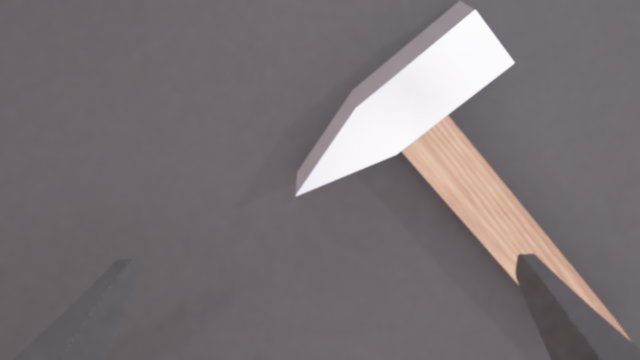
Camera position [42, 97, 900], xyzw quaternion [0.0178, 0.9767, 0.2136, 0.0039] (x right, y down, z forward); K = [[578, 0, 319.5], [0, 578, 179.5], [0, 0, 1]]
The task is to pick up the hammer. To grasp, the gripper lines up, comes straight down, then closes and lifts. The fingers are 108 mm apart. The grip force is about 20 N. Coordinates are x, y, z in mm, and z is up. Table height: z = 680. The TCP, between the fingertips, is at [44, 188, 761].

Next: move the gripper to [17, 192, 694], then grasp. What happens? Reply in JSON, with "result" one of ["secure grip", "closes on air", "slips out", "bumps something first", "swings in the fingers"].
{"result": "slips out"}
